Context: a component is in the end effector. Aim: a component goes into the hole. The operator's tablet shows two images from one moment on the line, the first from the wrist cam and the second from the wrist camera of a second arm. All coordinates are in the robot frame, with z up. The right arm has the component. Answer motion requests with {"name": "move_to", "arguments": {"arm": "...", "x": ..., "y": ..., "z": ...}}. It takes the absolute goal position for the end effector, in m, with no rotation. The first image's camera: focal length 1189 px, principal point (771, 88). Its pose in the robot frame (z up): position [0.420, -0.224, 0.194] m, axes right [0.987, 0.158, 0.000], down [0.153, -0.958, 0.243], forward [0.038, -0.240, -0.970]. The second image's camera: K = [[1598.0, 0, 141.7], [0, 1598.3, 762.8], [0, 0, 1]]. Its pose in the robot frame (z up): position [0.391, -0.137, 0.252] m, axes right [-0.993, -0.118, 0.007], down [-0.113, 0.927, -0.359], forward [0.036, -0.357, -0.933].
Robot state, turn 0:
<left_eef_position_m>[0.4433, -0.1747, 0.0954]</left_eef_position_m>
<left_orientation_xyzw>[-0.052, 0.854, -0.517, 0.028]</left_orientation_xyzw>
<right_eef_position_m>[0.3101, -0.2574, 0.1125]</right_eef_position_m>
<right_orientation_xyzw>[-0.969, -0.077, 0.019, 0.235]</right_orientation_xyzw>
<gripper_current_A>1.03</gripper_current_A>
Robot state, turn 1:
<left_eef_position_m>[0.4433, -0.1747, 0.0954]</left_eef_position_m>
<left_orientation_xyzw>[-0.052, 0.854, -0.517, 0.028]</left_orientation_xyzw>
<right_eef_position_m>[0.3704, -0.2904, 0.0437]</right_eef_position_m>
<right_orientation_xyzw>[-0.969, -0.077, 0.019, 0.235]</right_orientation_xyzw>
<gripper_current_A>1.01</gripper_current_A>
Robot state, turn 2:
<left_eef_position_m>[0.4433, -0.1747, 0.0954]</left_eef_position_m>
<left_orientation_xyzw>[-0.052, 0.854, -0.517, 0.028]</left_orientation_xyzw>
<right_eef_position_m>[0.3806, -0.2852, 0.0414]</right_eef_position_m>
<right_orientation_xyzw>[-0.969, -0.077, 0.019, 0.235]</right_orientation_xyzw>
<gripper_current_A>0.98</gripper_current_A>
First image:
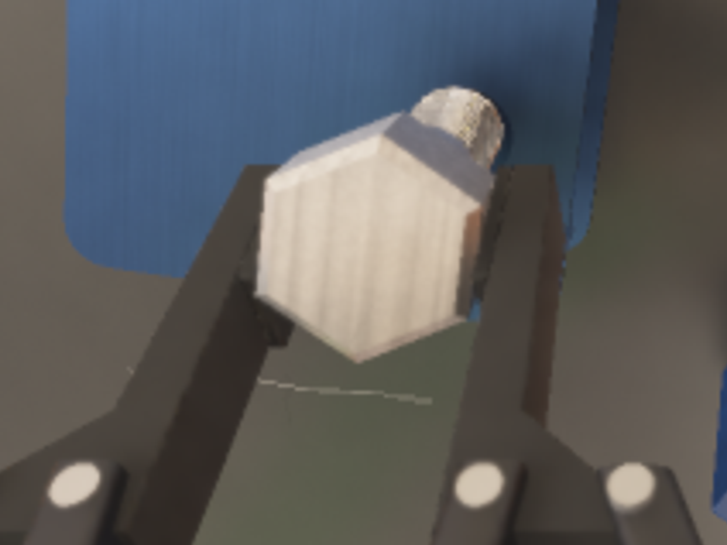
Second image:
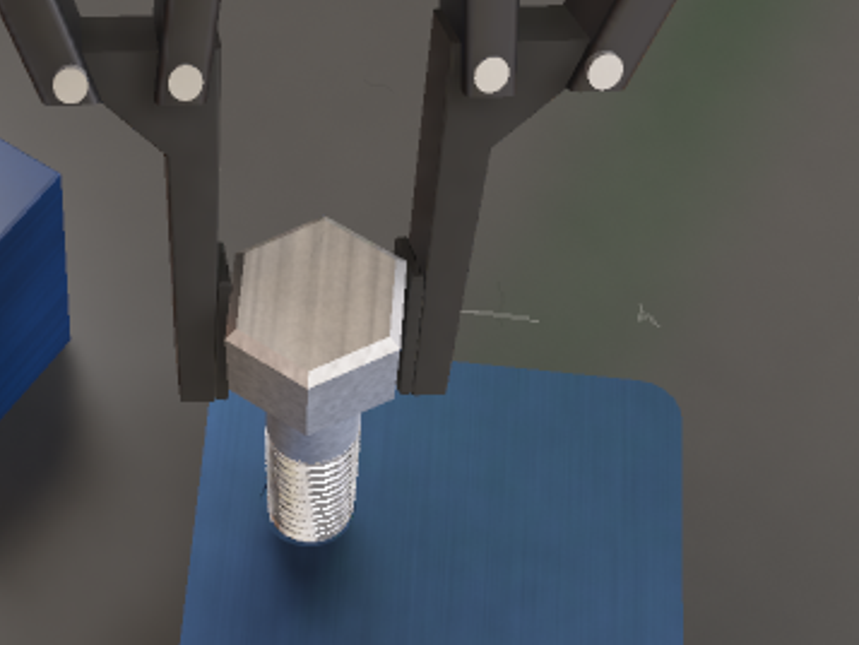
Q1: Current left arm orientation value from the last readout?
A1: [-0.052, 0.854, -0.517, 0.028]

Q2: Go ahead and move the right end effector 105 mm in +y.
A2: {"name": "move_to", "arguments": {"arm": "right", "x": 0.3806, "y": -0.1802, "z": 0.0414}}
